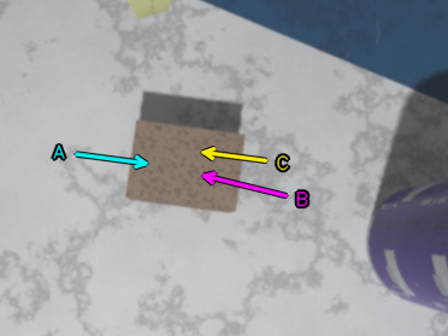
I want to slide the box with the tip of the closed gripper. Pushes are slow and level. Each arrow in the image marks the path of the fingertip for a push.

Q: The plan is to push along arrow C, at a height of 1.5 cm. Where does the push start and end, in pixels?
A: From (265, 160) to (203, 152)

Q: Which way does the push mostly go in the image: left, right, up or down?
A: left

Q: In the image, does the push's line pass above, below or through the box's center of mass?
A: Above it

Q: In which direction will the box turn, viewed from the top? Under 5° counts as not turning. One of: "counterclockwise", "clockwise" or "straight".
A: counterclockwise
